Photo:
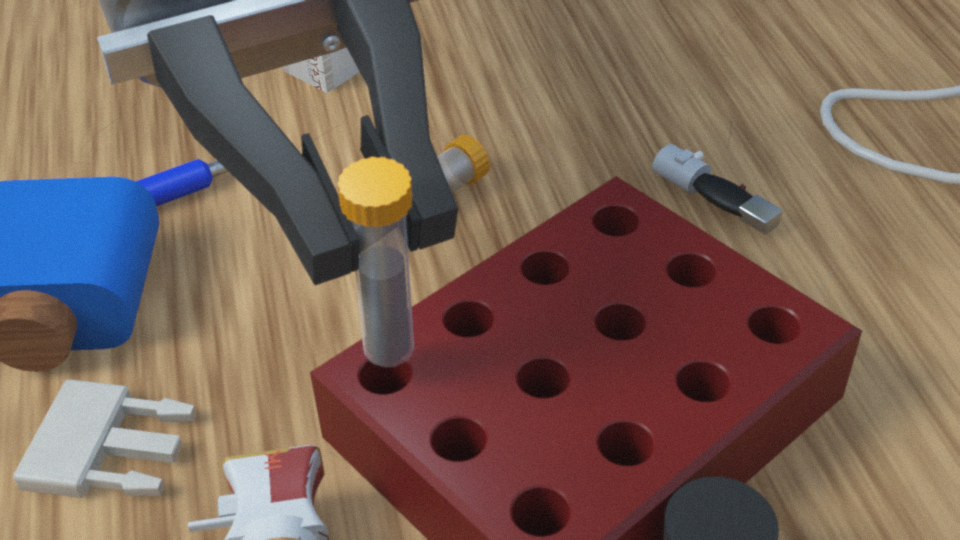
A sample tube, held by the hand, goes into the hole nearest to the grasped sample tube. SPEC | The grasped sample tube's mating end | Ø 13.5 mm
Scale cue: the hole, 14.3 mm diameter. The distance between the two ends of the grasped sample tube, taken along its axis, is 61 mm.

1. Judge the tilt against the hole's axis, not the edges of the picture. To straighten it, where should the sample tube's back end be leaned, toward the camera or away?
It should be leaned away from the camera.
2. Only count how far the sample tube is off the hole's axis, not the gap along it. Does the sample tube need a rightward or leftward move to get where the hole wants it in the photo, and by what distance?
Leftward, 2 mm
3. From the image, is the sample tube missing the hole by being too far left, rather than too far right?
No
